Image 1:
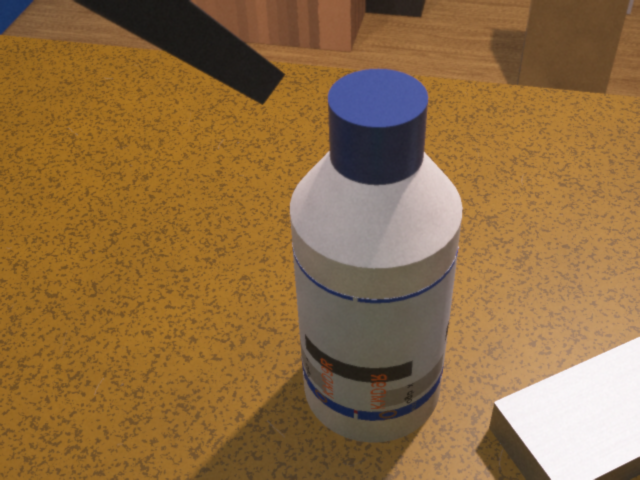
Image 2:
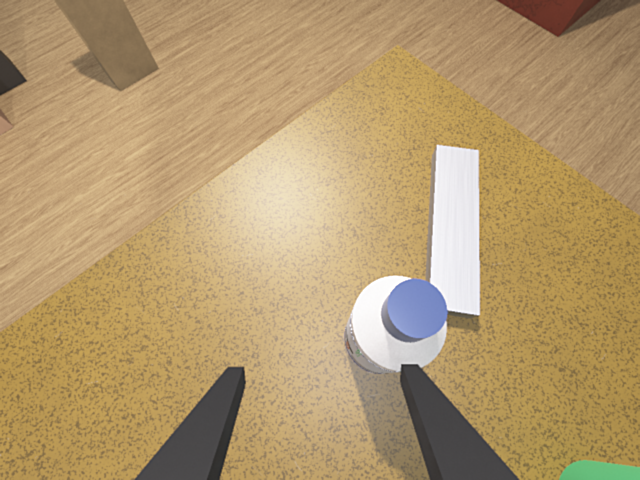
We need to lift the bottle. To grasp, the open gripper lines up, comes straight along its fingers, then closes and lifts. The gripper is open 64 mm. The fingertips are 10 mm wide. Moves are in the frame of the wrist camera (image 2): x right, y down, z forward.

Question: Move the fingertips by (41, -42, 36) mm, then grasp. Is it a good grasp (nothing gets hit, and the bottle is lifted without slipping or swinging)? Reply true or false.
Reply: false
